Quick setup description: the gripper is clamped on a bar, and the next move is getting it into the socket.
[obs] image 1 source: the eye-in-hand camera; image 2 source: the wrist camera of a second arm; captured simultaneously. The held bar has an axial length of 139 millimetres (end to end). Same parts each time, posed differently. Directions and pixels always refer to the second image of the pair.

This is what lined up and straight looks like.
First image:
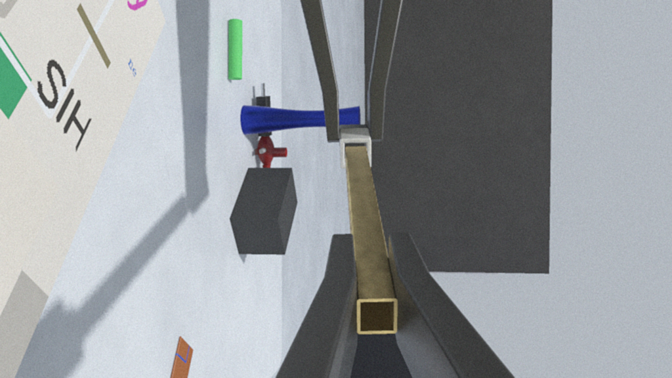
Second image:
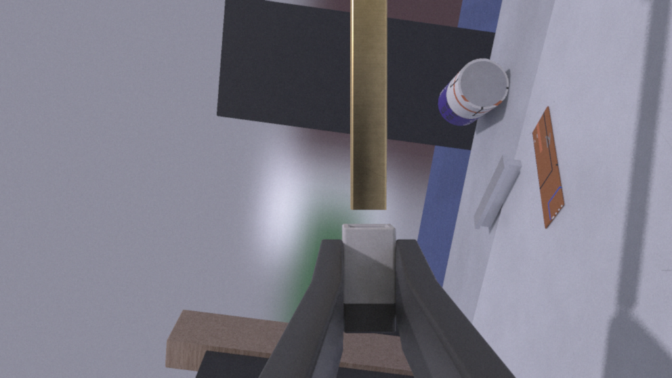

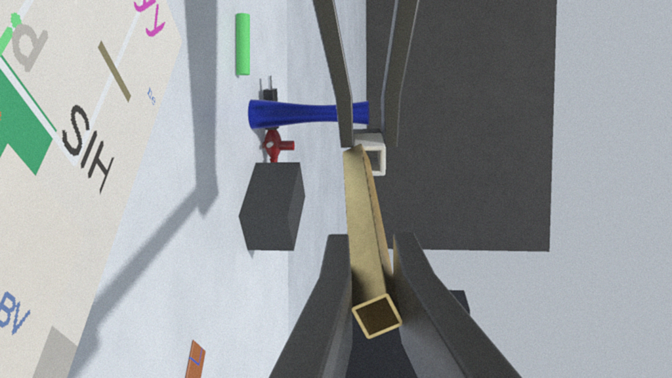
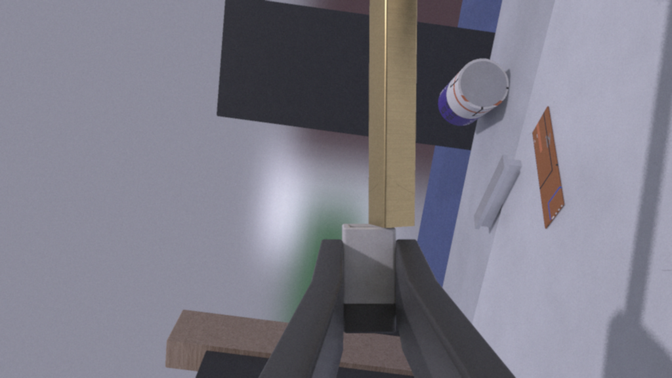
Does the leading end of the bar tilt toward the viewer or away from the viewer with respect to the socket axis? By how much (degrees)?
3° away
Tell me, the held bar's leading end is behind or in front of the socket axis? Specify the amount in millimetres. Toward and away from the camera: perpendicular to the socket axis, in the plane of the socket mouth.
2.2 mm in front
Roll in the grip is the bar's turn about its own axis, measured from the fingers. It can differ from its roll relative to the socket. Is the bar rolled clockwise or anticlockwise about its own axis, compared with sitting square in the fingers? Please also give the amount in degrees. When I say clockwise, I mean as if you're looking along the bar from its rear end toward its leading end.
25° anticlockwise
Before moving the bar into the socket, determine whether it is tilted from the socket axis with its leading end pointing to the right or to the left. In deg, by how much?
0°

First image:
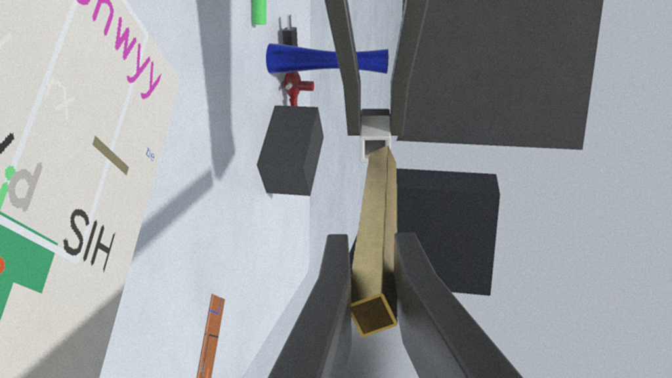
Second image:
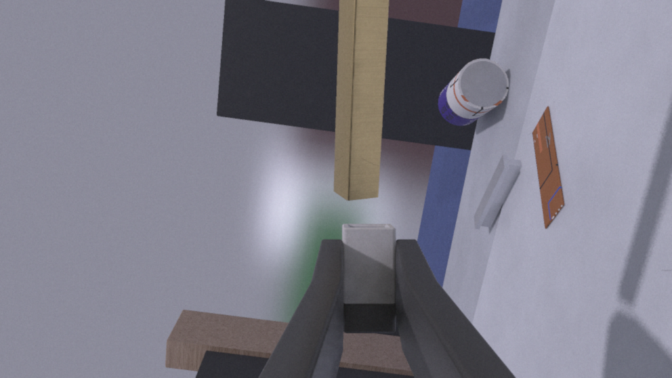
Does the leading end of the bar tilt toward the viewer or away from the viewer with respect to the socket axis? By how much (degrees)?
16° away
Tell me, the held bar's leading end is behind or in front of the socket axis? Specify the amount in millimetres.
1.0 mm in front
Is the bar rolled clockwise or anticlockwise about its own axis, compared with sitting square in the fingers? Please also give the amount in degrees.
24° anticlockwise
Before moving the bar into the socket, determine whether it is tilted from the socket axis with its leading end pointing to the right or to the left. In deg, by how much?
2° left

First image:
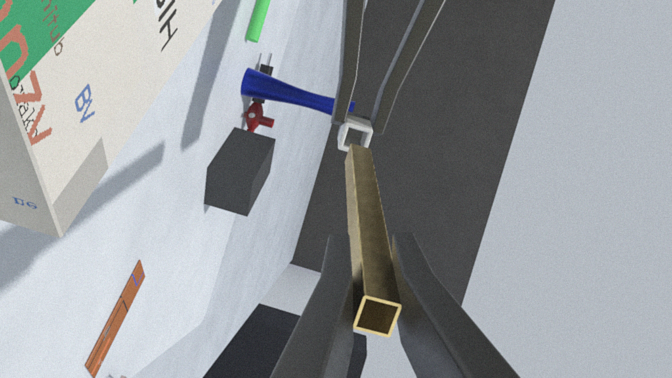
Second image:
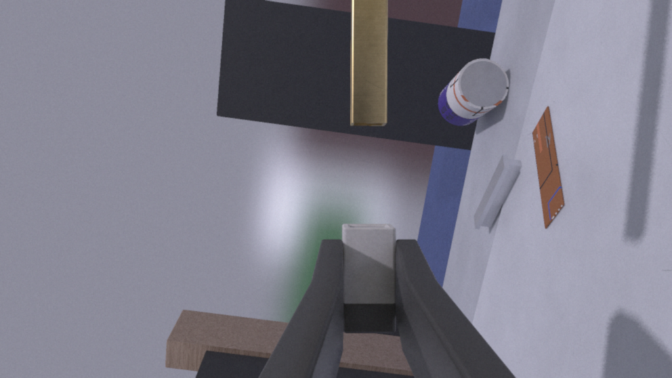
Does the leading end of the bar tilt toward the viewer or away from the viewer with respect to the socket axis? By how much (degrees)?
0°
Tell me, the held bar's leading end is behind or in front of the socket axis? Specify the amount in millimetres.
0.1 mm in front
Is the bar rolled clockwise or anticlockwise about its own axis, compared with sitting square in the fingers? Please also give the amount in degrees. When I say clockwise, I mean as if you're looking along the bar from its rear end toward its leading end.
18° clockwise
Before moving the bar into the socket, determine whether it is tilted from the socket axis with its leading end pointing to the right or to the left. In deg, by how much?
0°
